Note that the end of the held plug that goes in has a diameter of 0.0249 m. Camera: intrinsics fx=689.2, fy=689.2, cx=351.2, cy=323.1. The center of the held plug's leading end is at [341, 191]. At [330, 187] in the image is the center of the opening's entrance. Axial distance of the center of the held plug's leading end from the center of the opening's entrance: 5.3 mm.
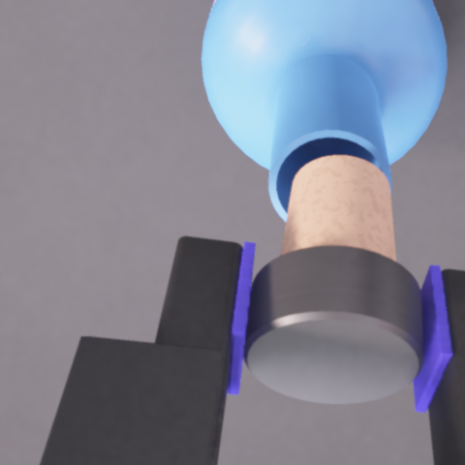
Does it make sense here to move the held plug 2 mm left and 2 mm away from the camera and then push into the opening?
Not yet. Tilt the held plug's back end 5 degrees right and 15 degrees toward the camera, pivoting on its tip. Then make that move, and guide it straight in.
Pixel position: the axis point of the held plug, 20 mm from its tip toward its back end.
[338, 261]
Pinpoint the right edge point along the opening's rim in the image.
[384, 184]
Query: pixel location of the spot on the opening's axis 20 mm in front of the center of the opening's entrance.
[332, 235]
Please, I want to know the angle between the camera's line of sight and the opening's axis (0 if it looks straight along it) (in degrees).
30 degrees
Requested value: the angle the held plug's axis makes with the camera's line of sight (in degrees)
46 degrees
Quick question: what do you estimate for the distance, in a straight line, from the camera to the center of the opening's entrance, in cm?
16.5 cm
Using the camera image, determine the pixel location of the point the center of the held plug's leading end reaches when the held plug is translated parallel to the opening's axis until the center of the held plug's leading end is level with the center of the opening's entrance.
[340, 180]
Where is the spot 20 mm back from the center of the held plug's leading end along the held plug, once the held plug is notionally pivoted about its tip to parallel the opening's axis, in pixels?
[344, 242]
